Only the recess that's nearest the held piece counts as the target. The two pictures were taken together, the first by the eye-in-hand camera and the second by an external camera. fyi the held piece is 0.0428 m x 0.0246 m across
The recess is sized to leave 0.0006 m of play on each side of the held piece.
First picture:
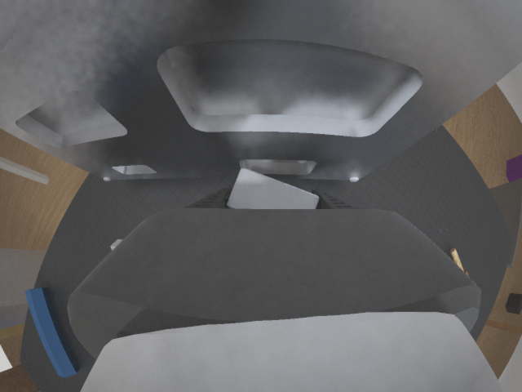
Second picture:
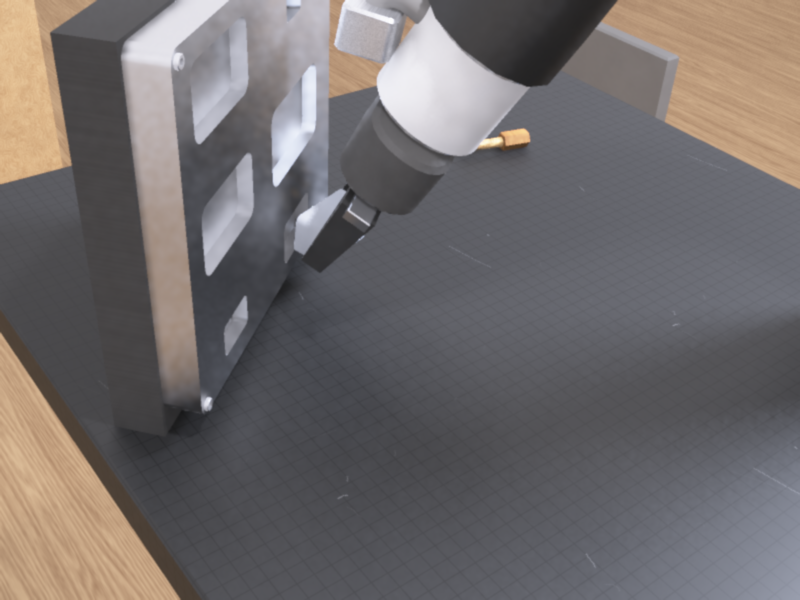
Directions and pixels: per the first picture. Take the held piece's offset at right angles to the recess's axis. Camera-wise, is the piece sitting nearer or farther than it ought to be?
nearer
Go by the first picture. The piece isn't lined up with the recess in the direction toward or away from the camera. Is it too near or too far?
Too near
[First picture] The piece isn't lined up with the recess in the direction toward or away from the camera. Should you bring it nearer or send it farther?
Farther
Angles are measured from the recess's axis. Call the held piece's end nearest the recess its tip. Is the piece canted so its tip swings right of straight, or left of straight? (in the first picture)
Right
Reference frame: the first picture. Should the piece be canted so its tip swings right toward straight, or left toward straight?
Left
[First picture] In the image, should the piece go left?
Yes
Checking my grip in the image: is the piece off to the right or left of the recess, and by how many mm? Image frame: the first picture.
Right, 1.1 mm
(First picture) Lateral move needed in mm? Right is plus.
-1.1 mm
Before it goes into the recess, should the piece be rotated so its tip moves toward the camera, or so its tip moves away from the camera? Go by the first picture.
It should be rotated so its tip moves away from the camera.
